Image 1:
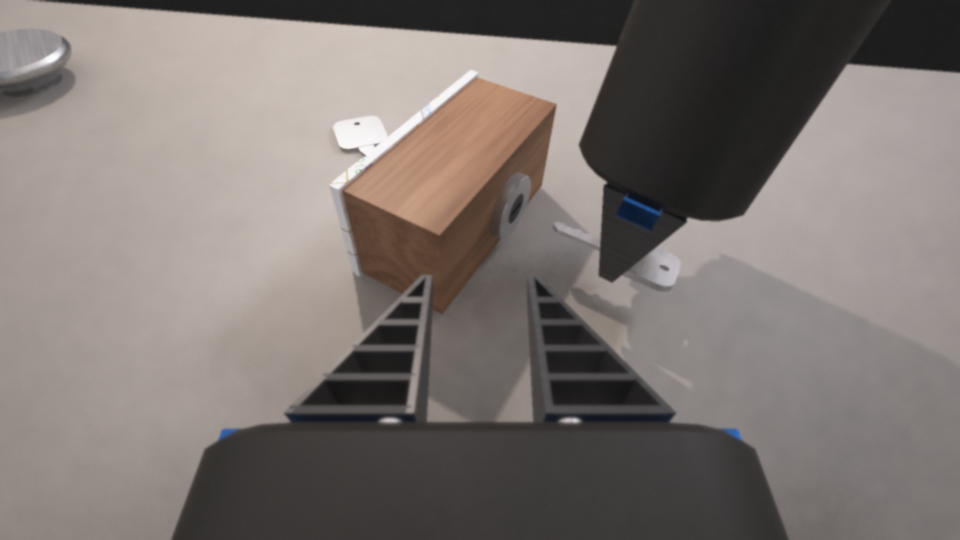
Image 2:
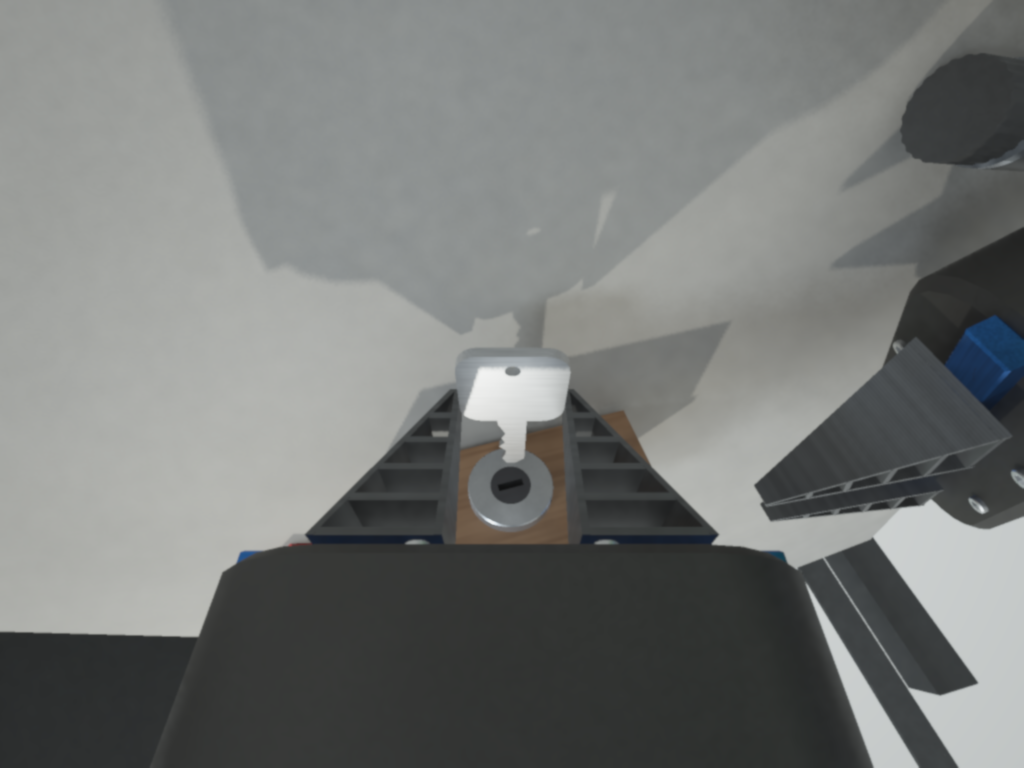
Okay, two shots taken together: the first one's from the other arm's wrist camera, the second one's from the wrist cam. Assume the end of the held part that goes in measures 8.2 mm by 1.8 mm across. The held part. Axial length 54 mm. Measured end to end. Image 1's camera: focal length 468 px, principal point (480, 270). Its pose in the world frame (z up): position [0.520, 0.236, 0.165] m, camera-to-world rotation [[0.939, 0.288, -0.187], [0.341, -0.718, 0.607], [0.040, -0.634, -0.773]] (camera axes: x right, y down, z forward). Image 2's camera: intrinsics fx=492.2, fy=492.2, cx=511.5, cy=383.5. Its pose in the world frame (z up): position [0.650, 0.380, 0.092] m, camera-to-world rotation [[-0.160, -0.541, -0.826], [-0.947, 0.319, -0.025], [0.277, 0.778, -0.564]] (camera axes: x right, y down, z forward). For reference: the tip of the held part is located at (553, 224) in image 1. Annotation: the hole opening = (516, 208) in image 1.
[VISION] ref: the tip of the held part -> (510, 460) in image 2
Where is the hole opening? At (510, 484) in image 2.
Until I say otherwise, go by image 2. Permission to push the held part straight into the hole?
No. Turn the held part 16 degrees counterclockwise, as seen from its rear end. Then push it straight in.
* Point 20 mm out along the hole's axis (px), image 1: (557, 225)
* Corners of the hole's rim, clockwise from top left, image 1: (520, 200), (520, 205), (511, 216), (511, 212)
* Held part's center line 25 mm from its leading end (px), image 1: (608, 247)
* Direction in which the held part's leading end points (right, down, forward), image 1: [-0.86, -0.41, 0.29]
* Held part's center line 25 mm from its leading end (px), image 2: (511, 418)
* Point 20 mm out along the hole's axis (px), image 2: (511, 458)
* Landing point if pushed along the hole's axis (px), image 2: (510, 484)
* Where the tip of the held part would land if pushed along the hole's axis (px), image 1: (516, 208)
